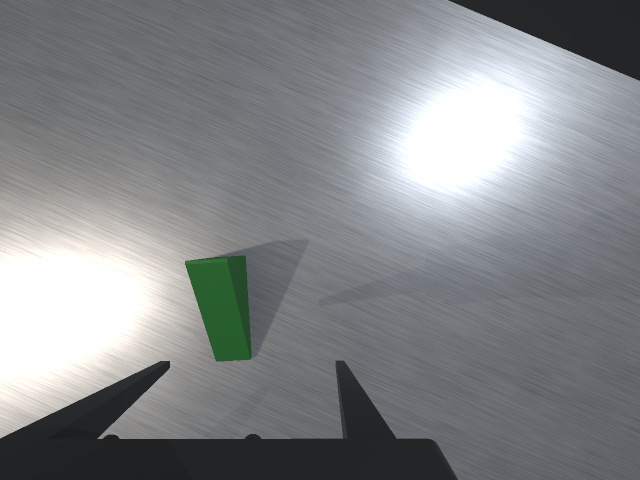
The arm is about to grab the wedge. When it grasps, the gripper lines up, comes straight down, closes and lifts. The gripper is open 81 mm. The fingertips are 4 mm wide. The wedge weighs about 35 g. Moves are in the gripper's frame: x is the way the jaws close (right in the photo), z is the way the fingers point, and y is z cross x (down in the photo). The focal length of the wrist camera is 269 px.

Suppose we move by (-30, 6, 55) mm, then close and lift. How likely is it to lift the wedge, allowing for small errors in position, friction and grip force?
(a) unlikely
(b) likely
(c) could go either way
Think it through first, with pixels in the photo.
Open fingertips: (170, 337) and (287, 337)
Their height above the table: 8 mm
Way in: clear.
The fingers overlap it by 5 mm from their tips.
Width at the pads: 24 mm
Once gripped, the pads press on it head-on.
Weight: about 35 g
Center of mass: (224, 296), 29 mm horizontally from the middle of where it's gripped
The pads can hold that.
Answer: b
